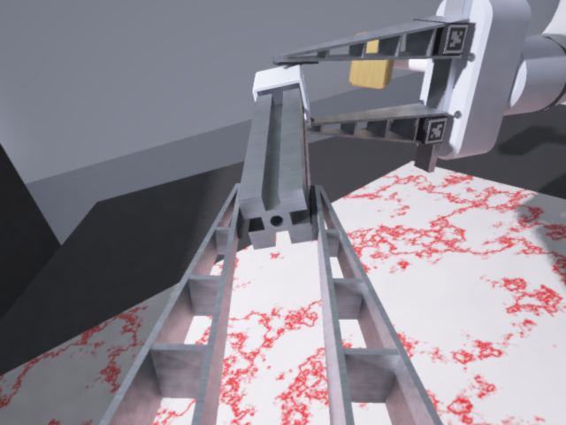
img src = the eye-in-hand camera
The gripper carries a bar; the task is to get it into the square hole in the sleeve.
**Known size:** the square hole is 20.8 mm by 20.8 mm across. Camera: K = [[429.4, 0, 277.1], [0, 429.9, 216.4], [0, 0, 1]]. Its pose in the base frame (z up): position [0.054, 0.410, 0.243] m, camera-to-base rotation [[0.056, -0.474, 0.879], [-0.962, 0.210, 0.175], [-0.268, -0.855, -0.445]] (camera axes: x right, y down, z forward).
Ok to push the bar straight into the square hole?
Yes. It's lined up and straight, so guide it straight in.
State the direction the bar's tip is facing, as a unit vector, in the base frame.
[0.99, -0.01, 0.13]
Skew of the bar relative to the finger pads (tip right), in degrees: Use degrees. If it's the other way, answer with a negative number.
+1
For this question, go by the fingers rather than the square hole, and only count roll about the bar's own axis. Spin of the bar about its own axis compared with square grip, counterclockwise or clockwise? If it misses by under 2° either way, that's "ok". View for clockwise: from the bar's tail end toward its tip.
Counterclockwise
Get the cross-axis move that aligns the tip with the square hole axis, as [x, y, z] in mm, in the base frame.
[0.0, 0.0, -0.2]
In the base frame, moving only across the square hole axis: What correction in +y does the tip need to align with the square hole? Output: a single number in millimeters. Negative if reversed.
0.0
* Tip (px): [282, 112]
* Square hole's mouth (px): [282, 107]
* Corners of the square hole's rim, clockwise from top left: [256, 91], [299, 82], [307, 123], [266, 131]
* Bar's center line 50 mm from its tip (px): [279, 164]
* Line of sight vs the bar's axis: 22°
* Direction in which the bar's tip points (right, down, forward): [0.03, -0.59, 0.81]
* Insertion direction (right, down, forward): [0.02, -0.59, 0.81]
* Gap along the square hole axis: 6.9 mm
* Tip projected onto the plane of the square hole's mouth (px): [282, 107]
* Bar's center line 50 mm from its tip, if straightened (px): [280, 163]
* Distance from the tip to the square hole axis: 0.2 mm
